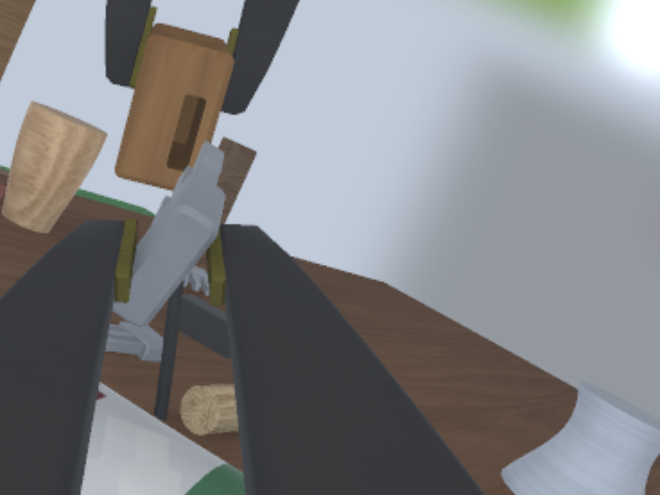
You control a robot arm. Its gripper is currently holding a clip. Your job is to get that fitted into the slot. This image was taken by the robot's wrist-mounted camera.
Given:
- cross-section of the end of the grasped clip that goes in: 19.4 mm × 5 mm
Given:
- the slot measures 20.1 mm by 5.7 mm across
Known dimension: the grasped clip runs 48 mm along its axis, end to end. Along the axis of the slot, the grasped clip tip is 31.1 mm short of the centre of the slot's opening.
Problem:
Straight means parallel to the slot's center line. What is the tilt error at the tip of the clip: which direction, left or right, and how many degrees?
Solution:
Right, 7.2°
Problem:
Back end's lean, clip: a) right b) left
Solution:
b
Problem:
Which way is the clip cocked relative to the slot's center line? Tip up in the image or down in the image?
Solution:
Up
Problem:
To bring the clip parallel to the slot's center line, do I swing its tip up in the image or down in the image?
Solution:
Down
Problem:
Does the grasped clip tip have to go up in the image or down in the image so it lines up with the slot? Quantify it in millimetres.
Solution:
Up, 2.6 mm
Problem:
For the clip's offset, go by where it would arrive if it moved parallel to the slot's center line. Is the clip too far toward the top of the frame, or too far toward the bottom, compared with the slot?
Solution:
Too far toward the bottom
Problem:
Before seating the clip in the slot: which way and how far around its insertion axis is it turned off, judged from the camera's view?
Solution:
clockwise 19.3°
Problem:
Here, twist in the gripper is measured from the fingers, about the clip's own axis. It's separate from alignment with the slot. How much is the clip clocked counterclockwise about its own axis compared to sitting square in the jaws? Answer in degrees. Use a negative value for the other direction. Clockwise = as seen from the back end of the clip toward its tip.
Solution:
-31.8
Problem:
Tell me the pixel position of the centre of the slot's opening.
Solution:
(186, 133)
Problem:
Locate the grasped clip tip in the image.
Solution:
(192, 177)
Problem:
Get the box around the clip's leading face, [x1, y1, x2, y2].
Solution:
[161, 140, 225, 214]
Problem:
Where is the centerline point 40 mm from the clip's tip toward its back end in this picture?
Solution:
(166, 252)
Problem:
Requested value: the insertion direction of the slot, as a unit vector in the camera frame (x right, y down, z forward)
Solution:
[0.01, -0.33, 0.94]
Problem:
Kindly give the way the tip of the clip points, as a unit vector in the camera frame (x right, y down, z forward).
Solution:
[0.13, -0.36, 0.93]
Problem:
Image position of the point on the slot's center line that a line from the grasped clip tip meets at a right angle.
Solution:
(187, 166)
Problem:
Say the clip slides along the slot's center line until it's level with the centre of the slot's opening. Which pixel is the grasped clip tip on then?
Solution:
(191, 143)
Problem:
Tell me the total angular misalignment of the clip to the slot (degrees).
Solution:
7.4°
